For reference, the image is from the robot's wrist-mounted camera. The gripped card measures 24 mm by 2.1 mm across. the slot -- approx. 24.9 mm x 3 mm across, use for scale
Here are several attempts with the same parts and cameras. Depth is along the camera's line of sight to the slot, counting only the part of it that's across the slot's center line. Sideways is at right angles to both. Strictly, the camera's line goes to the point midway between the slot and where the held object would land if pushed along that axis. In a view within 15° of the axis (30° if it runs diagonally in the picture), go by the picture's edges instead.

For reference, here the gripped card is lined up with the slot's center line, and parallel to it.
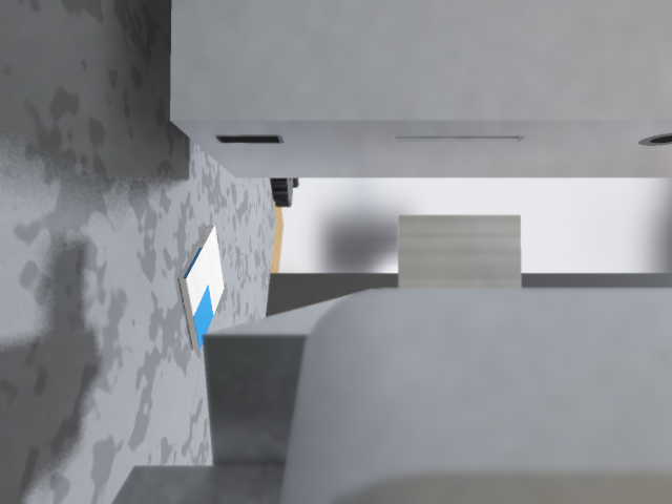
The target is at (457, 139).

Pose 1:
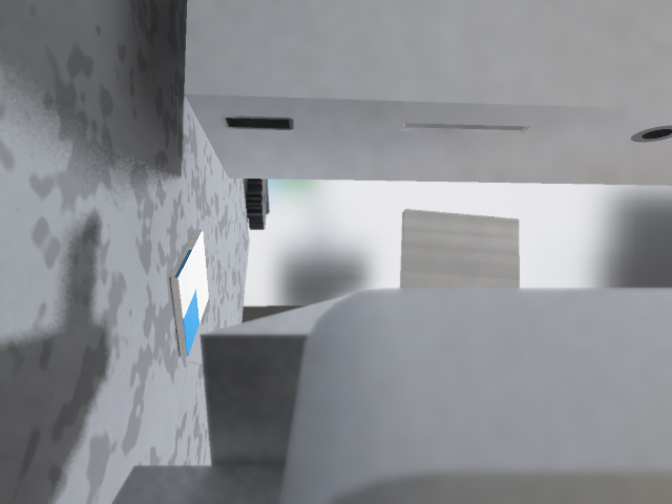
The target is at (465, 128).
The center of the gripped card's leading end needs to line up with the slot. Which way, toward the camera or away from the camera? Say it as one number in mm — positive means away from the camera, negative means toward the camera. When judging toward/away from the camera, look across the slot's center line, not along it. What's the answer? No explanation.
-2.1
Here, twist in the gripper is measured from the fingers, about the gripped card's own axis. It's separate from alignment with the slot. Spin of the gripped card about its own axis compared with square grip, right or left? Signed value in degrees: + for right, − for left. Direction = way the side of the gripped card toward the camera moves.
6
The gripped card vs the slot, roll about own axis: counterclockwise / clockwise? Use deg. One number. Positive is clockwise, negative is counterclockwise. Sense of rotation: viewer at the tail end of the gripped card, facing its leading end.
1
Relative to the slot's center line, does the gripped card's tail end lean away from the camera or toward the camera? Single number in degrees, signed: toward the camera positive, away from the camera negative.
5
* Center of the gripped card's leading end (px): (460, 214)
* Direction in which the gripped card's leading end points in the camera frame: [0.06, -0.98, 0.19]
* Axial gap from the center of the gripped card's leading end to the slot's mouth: 17.4 mm

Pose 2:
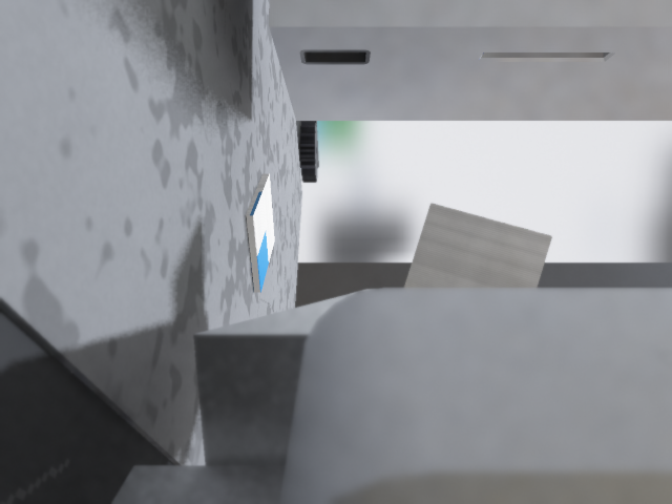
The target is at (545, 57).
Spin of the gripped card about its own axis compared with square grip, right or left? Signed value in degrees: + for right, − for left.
-12
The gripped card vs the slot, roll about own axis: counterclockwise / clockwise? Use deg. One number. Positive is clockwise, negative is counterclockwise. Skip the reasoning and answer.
-12
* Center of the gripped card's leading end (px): (489, 219)
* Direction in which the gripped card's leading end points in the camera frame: [0.30, -0.95, 0.03]
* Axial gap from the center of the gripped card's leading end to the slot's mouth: 32.4 mm

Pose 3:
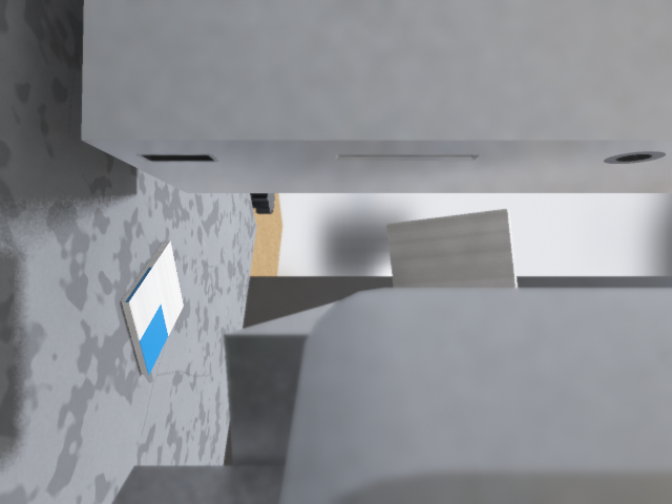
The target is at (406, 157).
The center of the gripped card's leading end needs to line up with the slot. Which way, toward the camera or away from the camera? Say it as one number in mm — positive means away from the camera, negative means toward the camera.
-7.6
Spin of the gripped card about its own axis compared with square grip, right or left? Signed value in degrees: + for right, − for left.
-28
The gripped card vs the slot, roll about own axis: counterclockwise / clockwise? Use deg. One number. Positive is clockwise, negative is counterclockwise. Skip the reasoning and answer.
-28
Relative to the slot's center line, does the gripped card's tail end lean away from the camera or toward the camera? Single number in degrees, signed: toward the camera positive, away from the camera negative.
-5
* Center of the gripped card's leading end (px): (444, 216)
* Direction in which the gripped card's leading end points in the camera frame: [-0.12, -0.99, -0.03]
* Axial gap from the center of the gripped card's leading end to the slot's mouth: 10.2 mm

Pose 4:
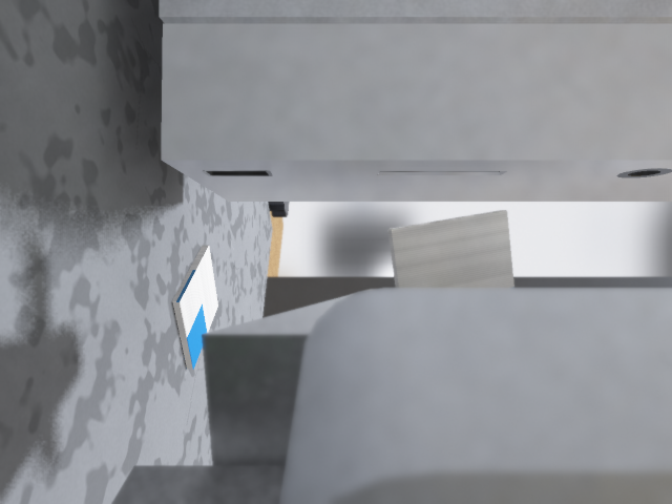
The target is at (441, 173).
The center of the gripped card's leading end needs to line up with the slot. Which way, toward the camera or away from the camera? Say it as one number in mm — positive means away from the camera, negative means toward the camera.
6.1
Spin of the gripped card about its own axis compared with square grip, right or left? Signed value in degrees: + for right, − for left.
12
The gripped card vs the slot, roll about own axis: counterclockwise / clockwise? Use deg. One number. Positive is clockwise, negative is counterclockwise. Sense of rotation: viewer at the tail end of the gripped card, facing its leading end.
12
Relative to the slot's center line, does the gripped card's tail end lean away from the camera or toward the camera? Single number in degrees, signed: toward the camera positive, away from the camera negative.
-12
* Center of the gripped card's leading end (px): (448, 219)
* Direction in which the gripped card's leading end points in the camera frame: [-0.14, -0.98, -0.14]
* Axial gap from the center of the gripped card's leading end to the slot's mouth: 10.2 mm

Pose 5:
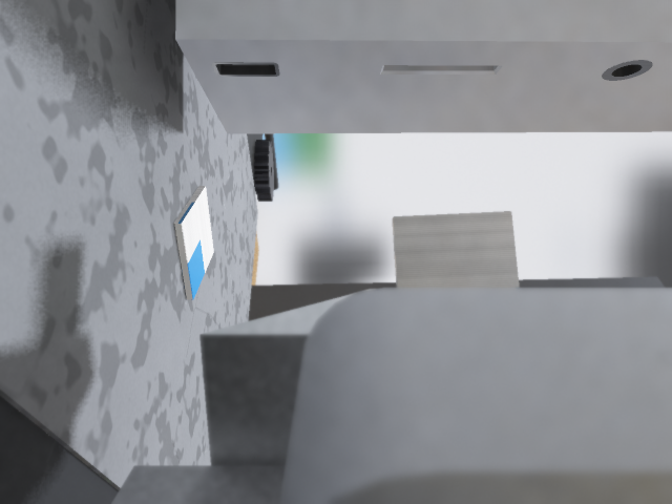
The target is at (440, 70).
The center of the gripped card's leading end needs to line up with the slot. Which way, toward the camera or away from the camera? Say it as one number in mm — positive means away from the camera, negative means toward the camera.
3.8
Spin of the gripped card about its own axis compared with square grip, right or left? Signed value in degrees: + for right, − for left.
0
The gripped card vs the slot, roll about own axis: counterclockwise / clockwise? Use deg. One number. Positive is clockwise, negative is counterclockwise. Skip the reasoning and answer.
-3
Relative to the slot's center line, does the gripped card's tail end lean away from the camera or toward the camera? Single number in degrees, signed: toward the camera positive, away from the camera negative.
3
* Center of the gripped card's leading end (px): (451, 214)
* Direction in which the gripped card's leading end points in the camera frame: [-0.05, -0.99, 0.14]
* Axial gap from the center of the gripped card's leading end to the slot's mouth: 32.6 mm

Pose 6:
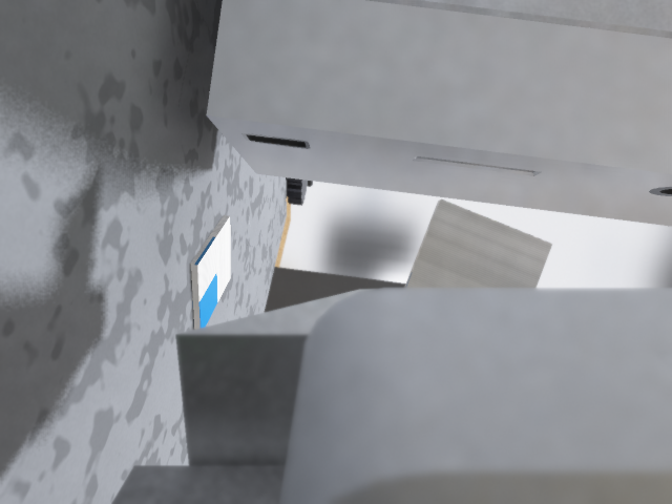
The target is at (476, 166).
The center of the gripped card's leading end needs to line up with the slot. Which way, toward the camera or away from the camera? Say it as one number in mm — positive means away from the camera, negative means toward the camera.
2.4
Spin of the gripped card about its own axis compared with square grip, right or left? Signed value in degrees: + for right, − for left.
2
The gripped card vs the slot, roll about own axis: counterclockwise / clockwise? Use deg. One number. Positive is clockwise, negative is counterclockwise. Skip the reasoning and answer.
2
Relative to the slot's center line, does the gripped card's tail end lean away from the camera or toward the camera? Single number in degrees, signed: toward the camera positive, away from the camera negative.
4
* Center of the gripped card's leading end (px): (495, 221)
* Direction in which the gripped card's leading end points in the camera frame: [0.37, -0.93, 0.04]
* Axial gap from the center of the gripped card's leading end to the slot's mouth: 11.5 mm

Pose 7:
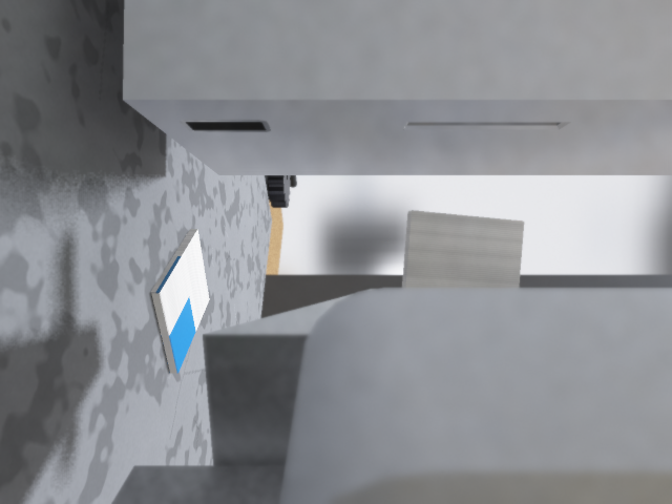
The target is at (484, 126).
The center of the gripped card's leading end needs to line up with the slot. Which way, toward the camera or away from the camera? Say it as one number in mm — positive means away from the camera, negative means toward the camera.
-16.6
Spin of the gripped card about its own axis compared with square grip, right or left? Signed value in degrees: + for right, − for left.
12
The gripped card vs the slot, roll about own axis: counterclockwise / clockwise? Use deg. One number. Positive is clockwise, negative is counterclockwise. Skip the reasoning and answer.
12
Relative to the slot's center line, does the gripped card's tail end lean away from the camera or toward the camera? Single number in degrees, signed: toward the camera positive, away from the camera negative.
-1
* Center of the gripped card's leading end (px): (467, 215)
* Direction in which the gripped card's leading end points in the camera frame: [0.08, -1.00, -0.01]
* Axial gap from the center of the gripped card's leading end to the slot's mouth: 12.7 mm
